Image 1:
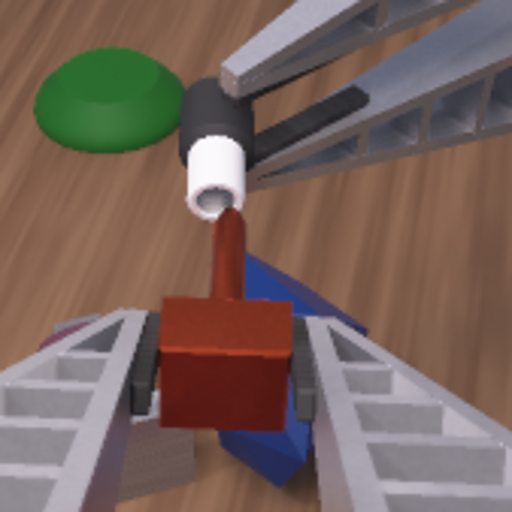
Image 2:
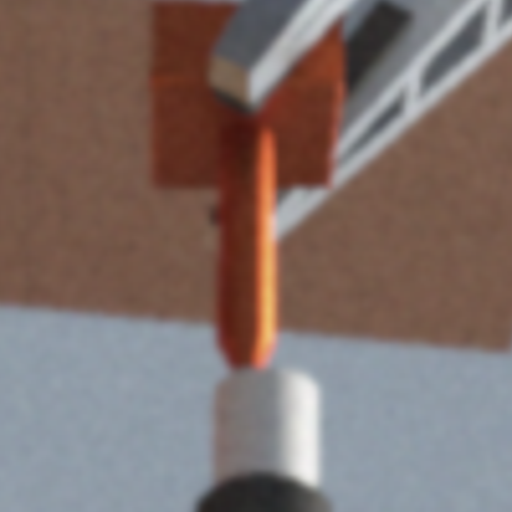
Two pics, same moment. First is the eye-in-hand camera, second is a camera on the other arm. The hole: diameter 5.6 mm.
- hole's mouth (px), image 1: (216, 202)
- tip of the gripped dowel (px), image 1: (230, 212)
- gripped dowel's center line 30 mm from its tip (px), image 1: (224, 370)
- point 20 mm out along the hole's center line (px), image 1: (214, 303)
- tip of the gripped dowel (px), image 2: (244, 374)
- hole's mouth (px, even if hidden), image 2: (264, 388)
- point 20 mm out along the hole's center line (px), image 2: (265, 191)
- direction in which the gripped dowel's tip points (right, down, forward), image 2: [0.00, 0.86, -0.51]
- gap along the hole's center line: 0.0001 m
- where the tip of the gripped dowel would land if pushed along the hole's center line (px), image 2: (244, 376)
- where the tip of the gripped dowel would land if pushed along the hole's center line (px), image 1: (230, 211)
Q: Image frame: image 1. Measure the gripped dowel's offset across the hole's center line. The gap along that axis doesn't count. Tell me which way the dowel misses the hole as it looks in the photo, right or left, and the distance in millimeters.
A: Right, 2.1 millimeters
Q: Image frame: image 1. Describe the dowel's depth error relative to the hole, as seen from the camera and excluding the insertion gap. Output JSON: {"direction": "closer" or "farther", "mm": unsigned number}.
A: {"direction": "farther", "mm": 1.8}
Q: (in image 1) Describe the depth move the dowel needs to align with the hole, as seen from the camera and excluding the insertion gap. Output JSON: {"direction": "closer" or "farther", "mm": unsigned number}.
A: {"direction": "closer", "mm": 1.8}
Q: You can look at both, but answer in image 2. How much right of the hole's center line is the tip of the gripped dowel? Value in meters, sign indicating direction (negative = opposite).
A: -0.0017
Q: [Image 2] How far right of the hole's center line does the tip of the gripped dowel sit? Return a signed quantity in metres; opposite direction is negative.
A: -0.0017
